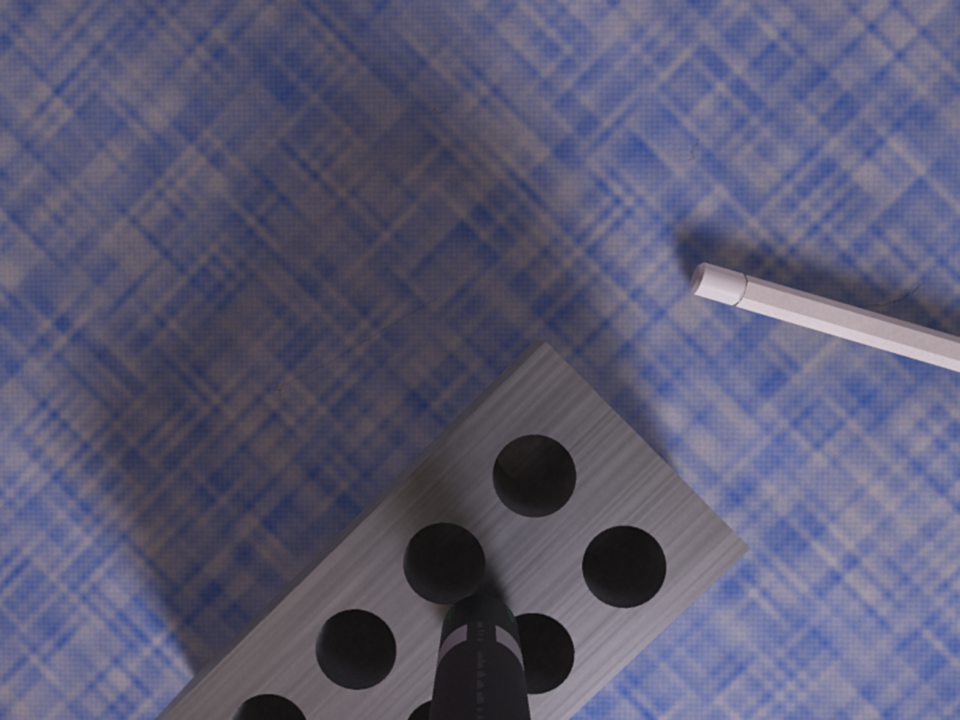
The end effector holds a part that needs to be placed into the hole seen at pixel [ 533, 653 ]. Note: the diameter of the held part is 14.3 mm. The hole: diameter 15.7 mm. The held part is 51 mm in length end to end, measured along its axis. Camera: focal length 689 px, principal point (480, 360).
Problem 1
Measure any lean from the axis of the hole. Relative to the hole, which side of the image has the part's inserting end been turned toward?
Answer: Left
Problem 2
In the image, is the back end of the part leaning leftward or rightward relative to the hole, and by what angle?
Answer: Rightward, 2°
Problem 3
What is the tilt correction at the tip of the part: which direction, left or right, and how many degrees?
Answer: Right, 2°
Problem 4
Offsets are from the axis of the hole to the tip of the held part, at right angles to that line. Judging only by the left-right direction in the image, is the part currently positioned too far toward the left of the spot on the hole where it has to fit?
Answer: Yes
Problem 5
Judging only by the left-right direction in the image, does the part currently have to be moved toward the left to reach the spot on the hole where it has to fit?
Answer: No
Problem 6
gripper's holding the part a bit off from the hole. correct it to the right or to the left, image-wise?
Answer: to the right
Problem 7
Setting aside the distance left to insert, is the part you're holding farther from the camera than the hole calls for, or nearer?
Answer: Nearer
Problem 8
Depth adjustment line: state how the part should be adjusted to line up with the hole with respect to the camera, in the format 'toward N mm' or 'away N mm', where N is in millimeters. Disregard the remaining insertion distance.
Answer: away 4.8 mm
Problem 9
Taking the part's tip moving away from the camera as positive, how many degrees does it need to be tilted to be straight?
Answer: -2°
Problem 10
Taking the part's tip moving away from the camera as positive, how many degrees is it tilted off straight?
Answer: 2°
